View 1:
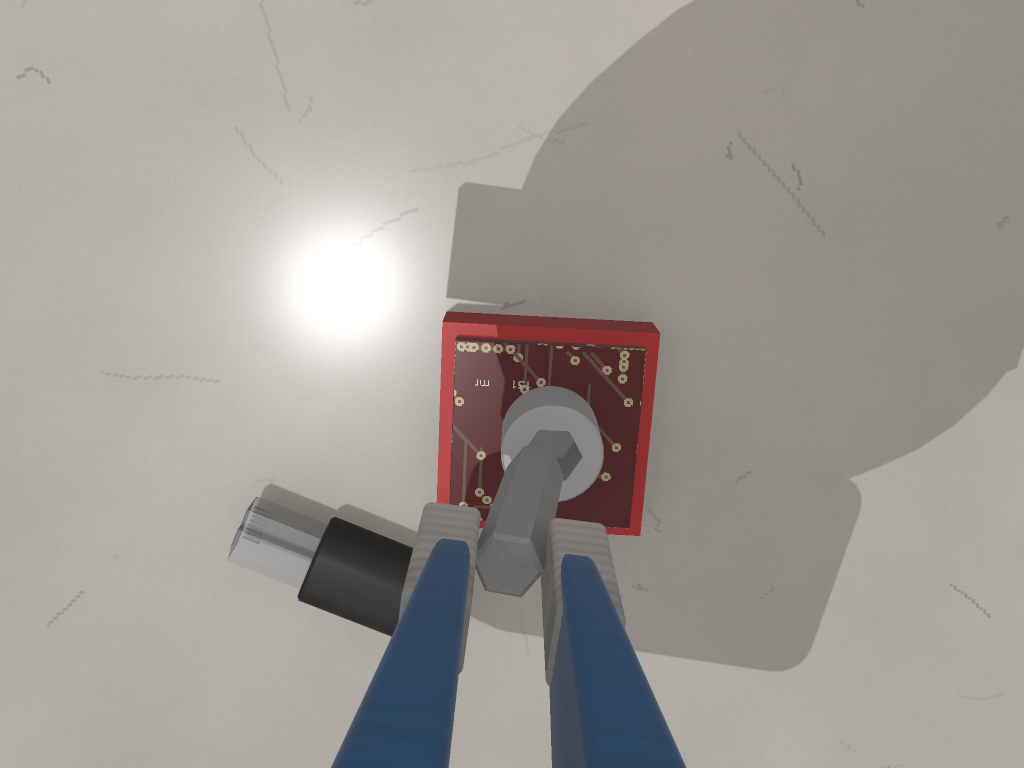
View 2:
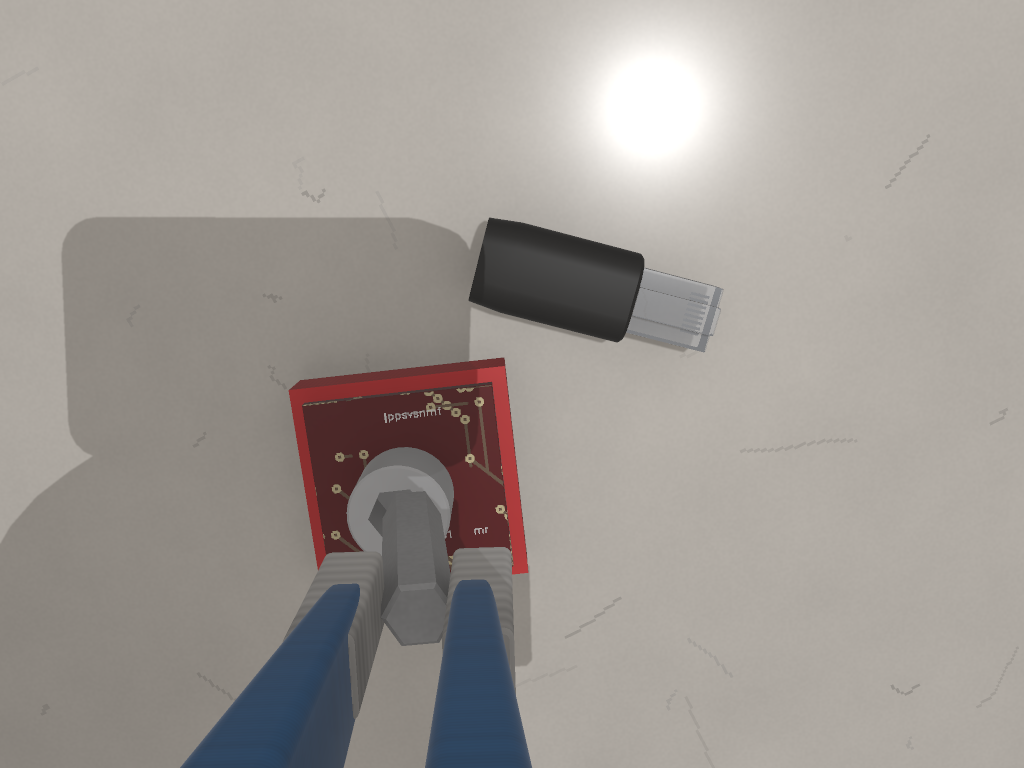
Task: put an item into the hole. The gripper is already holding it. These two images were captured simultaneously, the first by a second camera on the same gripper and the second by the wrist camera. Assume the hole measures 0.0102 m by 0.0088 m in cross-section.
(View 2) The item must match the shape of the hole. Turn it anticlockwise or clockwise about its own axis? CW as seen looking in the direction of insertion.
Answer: Anticlockwise

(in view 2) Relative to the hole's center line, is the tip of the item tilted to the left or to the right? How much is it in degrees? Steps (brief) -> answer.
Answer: Tip at (411, 514)
30 mm back along its center line: (417, 593)
If it were straight, that would be at (389, 591)
The difference has a component of 27.0 px to the right
At about 7.72 px/mm, that's 27.0 / 7.72 = 3.5 mm
Its rear end leans asin(3.5 / 30) = 7° that way, so its tip points to the left
Final answer: Left, 7°

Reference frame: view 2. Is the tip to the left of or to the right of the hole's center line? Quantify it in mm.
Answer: Right, 2.0 mm

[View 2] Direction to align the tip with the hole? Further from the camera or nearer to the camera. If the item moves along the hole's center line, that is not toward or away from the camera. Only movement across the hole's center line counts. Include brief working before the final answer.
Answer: View 2: tip at (411, 514), hole at (398, 516)
View 1: tip at (535, 470), hole at (552, 455)
Let g be the gap along the axis, d the offset away from view 2's camera, and s the offset to the right in view 2
s ≈ 2.0 mm
In view 2 it looks -0.9 mm out along the axis: 0.34 g + 0.94 d - 0.02 s = -0.9
In view 1 it looks 2.1 mm out along the axis: 0.35 g - 0.78 d - 0.51 s = 2.1
Solving: g = 3.8 mm, d = -2.3 mm
Final answer: Further

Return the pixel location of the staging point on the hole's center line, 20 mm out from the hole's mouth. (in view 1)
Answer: (557, 502)

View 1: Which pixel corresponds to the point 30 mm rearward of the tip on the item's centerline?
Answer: (513, 545)

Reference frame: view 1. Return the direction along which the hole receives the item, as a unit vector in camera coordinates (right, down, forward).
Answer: [0.01, -0.28, 0.96]

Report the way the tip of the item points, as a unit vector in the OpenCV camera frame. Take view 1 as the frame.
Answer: [0.12, -0.24, 0.96]

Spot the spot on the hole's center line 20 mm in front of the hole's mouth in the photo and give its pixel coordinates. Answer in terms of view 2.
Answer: (383, 562)

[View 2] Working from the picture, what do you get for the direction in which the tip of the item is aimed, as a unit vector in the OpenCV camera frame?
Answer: [-0.13, -0.21, 0.97]

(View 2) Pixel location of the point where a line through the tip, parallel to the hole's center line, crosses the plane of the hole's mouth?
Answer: (414, 507)

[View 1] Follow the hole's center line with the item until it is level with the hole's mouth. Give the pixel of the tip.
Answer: (535, 461)

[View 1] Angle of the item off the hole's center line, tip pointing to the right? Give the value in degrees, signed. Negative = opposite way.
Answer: 6

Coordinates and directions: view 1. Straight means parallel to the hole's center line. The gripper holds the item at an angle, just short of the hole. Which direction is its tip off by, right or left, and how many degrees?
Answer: Right, 6 degrees
